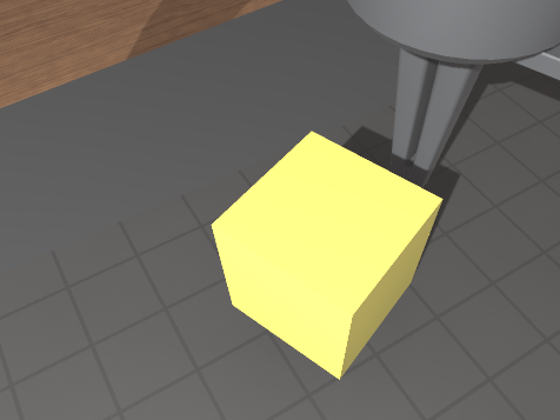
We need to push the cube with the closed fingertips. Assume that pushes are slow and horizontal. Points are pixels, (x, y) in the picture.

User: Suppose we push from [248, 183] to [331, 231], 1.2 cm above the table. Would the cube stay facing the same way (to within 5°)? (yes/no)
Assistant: no

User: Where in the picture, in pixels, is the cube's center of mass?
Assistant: [325, 257]

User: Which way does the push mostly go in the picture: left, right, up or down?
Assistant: right
